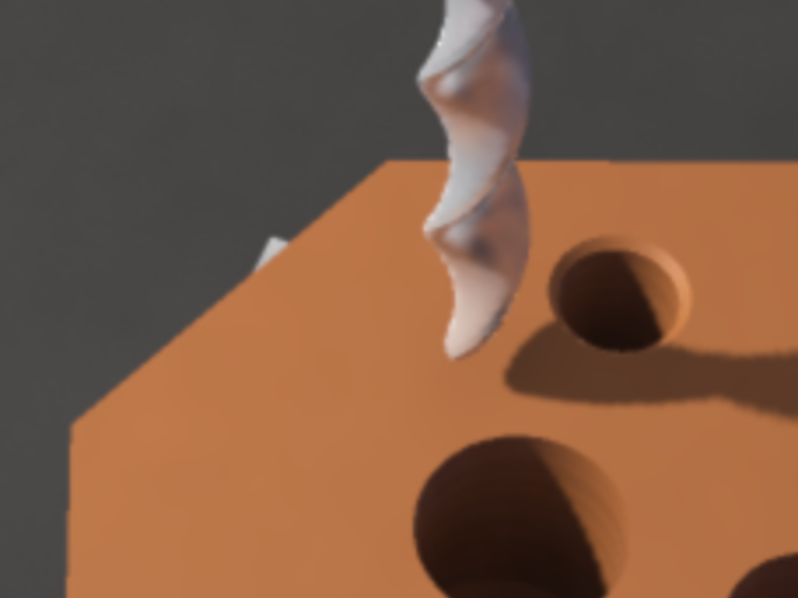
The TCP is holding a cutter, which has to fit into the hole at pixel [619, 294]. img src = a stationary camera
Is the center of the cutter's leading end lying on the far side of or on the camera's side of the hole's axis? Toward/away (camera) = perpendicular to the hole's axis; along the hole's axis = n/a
Camera's side
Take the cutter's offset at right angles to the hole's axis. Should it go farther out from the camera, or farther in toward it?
Farther out from the camera, 9 mm.
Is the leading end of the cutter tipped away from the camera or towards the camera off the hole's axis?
Away
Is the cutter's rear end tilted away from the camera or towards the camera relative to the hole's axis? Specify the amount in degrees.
Towards, 4 degrees
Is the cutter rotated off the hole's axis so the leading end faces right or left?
Right
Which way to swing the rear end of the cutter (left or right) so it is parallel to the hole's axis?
Right
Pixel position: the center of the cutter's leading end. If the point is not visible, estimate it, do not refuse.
(478, 319)
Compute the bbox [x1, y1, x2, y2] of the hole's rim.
[558, 243, 681, 346]
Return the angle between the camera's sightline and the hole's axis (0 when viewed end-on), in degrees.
34 degrees
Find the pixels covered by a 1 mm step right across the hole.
10.3
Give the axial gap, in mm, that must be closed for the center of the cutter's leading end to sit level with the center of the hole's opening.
6 mm
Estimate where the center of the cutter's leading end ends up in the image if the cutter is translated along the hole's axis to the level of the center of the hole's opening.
(474, 352)
